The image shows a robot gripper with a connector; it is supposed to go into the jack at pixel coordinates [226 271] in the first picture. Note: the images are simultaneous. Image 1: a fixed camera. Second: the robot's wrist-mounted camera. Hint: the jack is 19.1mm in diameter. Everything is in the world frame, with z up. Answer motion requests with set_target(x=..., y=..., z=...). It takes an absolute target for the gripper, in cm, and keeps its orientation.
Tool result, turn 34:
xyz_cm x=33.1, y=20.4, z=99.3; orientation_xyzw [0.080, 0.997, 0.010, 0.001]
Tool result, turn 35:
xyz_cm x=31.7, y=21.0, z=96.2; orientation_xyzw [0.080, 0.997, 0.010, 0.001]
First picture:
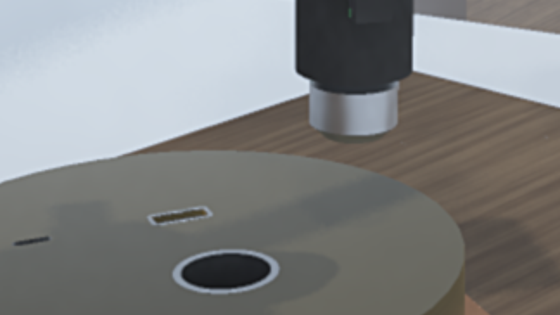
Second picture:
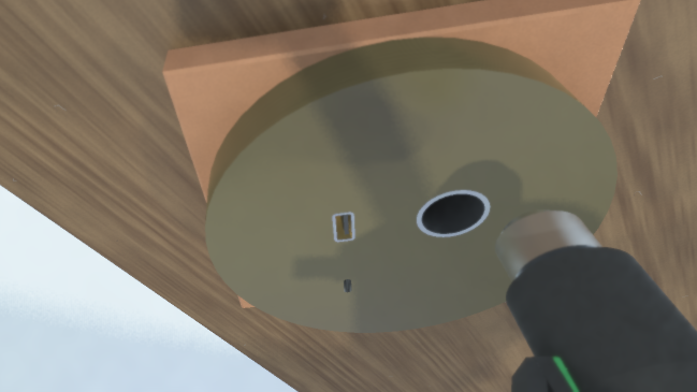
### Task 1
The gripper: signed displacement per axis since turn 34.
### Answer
x=-1.4, y=0.6, z=-3.1
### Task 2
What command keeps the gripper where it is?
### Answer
set_target(x=31.7, y=21.0, z=96.2)
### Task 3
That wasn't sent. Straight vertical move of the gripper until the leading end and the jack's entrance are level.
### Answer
set_target(x=31.7, y=21.0, z=93.5)
